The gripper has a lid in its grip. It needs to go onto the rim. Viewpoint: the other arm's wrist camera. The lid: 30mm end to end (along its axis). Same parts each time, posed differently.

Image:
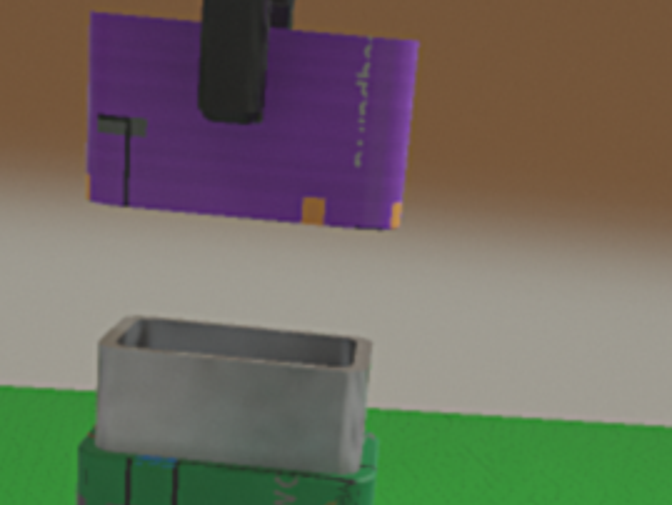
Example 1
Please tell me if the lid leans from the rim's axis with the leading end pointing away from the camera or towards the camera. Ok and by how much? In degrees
0°
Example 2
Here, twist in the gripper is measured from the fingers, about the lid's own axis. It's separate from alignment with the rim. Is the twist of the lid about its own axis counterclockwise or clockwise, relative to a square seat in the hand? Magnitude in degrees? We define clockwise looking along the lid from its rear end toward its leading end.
0°
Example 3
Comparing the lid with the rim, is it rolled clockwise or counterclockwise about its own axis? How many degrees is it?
0°
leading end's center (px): (249, 206)
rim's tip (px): (240, 341)
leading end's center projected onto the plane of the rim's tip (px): (240, 341)

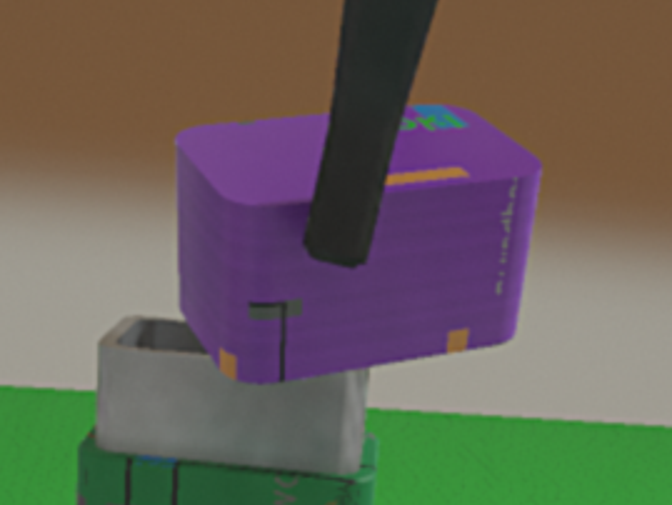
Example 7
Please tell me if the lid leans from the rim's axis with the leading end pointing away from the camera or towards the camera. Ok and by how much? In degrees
16° away
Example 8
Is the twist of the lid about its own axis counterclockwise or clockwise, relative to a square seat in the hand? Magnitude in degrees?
27° counterclockwise
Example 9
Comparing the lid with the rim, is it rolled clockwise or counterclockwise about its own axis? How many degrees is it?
27° counterclockwise
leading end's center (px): (347, 318)
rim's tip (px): (240, 341)
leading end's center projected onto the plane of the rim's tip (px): (342, 367)

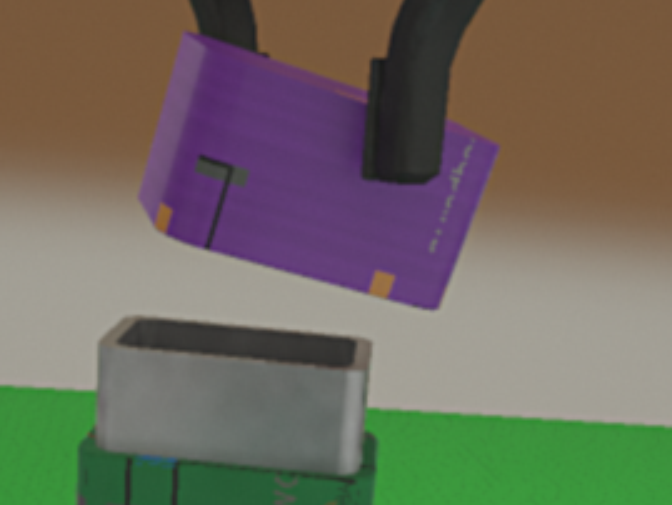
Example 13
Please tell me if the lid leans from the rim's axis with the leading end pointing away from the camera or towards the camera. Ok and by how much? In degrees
2° away
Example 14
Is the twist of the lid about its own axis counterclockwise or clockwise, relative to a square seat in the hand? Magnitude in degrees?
21° clockwise
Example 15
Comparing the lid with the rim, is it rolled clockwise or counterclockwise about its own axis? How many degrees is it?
19° counterclockwise
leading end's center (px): (288, 253)
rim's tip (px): (240, 341)
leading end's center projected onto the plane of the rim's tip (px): (281, 344)

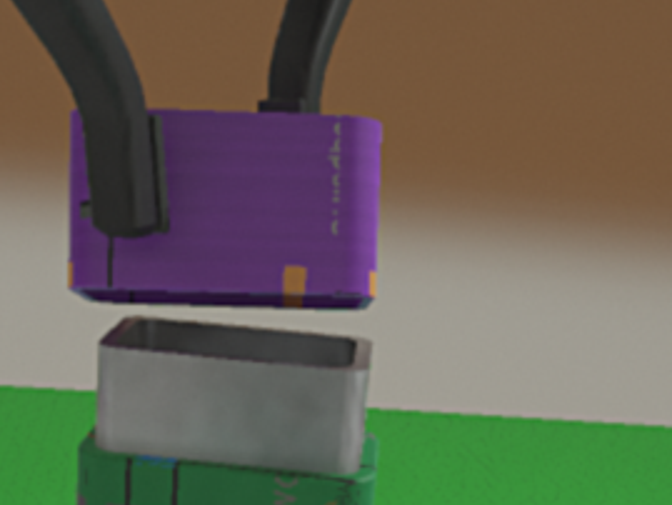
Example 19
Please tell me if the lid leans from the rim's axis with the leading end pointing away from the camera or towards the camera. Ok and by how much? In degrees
16° towards
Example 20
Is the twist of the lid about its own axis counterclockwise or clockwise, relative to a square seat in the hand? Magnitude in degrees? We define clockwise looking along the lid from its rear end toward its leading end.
31° counterclockwise
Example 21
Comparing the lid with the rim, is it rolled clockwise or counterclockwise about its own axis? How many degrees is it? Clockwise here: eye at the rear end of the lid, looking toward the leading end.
5° counterclockwise
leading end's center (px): (224, 300)
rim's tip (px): (240, 341)
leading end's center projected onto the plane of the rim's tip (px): (222, 339)

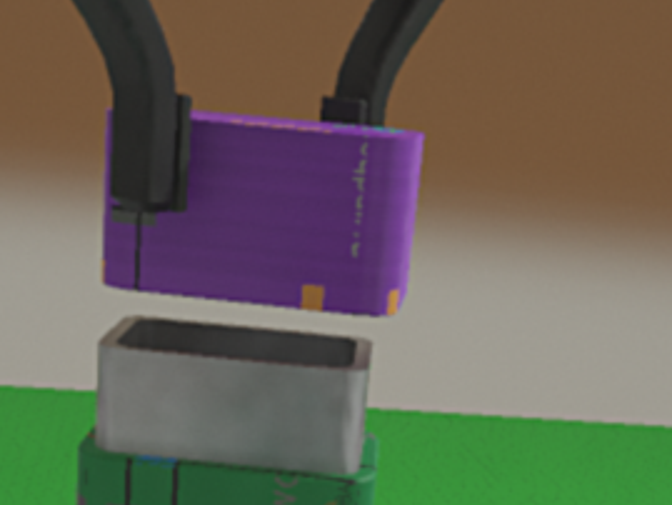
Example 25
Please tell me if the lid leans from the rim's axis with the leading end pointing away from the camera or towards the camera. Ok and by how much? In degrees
1° towards
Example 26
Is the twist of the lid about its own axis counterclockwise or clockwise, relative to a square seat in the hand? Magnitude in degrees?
31° counterclockwise
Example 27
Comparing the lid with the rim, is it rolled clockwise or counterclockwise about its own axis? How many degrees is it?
4° clockwise
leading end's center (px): (258, 288)
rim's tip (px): (240, 341)
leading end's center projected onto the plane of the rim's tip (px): (255, 336)

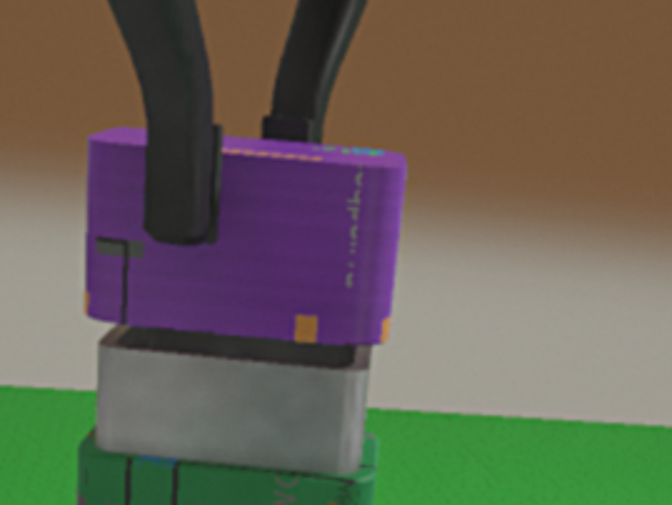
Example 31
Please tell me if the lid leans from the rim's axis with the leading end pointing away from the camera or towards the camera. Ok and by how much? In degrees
0°
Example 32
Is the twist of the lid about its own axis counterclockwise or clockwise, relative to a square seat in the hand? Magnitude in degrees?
18° counterclockwise
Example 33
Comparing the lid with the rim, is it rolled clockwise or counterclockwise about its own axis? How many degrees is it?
1° counterclockwise
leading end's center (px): (242, 315)
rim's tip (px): (240, 341)
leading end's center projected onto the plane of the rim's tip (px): (240, 341)

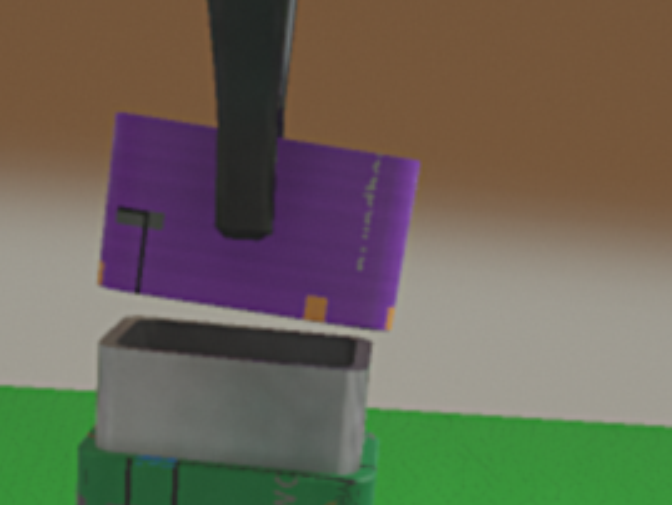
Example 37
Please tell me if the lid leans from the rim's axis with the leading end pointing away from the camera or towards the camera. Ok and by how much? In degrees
6° towards
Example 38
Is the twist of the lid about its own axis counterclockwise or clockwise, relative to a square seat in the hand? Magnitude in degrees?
0°
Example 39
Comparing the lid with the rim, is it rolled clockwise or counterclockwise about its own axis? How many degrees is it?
4° counterclockwise
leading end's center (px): (247, 302)
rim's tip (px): (240, 341)
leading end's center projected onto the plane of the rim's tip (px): (245, 333)
